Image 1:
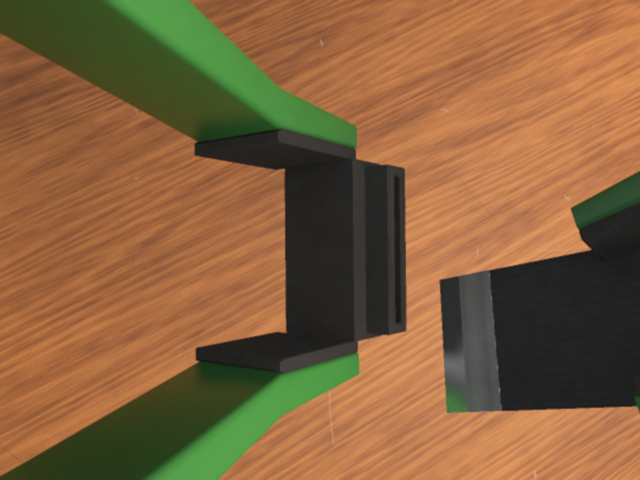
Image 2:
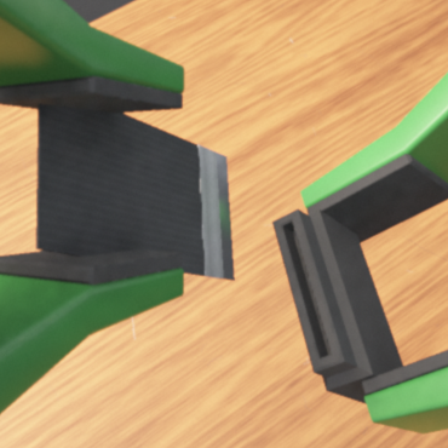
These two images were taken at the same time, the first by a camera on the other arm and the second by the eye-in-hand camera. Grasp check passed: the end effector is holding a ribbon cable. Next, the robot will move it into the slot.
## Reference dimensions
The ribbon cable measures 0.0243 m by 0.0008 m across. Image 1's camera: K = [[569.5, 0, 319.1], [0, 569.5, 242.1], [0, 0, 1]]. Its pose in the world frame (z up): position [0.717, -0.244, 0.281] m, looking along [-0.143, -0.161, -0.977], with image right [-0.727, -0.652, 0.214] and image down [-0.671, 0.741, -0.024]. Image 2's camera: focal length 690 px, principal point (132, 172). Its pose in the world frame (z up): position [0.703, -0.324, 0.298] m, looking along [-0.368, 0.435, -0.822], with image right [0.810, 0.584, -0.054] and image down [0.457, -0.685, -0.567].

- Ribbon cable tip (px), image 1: (444, 343)
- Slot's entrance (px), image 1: (398, 249)
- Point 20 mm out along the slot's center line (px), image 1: (512, 248)
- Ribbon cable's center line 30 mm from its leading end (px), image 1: (622, 322)
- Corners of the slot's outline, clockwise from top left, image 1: (394, 175), (400, 176), (402, 322), (396, 323)
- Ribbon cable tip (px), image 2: (228, 217)
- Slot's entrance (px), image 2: (304, 285)
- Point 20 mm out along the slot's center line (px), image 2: (239, 251)
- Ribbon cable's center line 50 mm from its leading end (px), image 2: (40, 161)
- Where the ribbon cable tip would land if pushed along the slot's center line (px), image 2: (239, 223)
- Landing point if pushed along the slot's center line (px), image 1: (425, 341)
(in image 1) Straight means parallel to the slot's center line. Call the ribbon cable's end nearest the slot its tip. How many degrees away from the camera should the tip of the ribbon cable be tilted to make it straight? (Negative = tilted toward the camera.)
-2°
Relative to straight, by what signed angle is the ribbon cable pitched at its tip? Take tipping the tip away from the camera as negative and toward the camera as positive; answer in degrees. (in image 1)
-2°
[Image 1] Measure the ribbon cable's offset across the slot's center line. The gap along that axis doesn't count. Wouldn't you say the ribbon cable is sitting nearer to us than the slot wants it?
No
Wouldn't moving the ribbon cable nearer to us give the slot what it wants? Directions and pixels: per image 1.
Yes
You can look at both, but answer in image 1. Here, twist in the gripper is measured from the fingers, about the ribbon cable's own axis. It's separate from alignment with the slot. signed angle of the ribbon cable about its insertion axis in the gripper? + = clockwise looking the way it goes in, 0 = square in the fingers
-11°
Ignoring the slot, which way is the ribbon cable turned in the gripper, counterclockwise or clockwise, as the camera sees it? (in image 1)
It's turned counterclockwise in the gripper.
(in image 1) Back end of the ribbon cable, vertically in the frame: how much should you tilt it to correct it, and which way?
11°, down
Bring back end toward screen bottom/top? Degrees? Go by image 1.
Toward screen bottom, 11°
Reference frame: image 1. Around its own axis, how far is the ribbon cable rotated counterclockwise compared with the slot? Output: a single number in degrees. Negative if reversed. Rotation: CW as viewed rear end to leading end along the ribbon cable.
-17
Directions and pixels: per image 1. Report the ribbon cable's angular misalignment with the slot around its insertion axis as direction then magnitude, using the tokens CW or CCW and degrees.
CW 17
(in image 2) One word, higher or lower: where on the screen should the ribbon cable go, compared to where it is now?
lower
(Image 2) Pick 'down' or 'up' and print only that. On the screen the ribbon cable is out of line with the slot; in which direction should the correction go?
down
